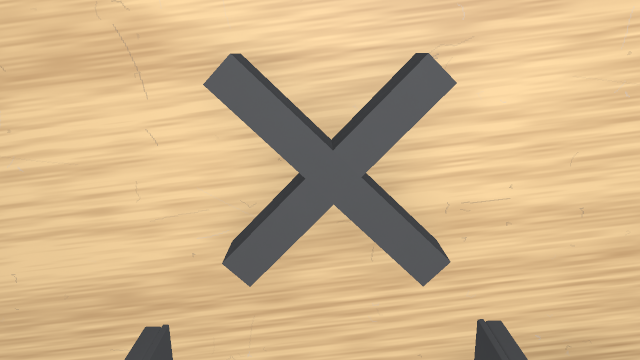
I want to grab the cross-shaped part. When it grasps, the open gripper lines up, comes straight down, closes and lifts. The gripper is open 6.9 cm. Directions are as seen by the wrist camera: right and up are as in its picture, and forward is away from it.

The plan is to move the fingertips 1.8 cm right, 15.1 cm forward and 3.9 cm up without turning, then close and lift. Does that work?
No.

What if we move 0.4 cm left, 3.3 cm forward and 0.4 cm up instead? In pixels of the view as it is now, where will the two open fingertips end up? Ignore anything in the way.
[192, 301] and [423, 297]

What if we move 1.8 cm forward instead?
[194, 331] and [452, 326]

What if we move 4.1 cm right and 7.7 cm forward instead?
[337, 282] and [512, 279]

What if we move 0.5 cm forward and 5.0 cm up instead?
[179, 141] and [467, 136]
